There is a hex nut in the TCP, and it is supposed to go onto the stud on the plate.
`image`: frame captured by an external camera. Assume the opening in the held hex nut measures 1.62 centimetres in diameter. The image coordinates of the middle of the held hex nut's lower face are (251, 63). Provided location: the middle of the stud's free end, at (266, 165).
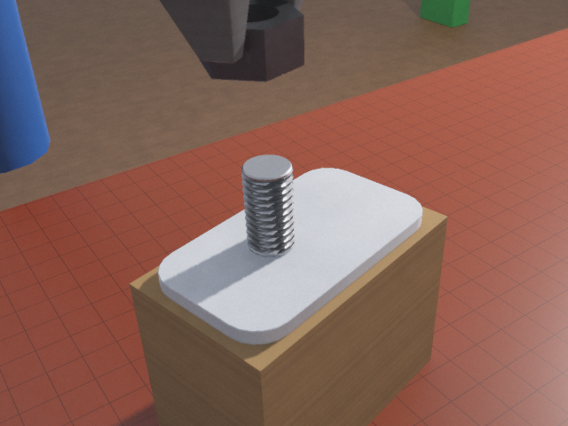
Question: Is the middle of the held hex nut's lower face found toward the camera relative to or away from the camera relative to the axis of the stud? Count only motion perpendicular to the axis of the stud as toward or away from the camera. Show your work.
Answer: Lower end at (251, 63), stud at (266, 165)
Gap along the axis ≈ 33.5 mm
Pushed straight on, it lands at (258, 170)
Its miss has a component of 3.9 px toward the camera
Scale that way ≈ 1.62 px/mm
Offset = 3.9 / 1.62 = 2.4 mm
Answer: Toward

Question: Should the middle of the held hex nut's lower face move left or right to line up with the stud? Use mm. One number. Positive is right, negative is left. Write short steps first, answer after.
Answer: Lower end at (251, 63), stud at (266, 165)
Gap along the axis ≈ 33.5 mm
Pushed straight on, it lands at (258, 170)
Its miss has a component of 9.0 px left
Scale that way ≈ 3.31 px/mm
Offset = 9.0 / 3.31 = 2.7 mm
Answer: +2.7
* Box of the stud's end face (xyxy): [243, 154, 290, 177]
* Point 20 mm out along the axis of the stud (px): (263, 104)
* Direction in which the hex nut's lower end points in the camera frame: [0.03, 0.84, 0.55]
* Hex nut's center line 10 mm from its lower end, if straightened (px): (248, 26)
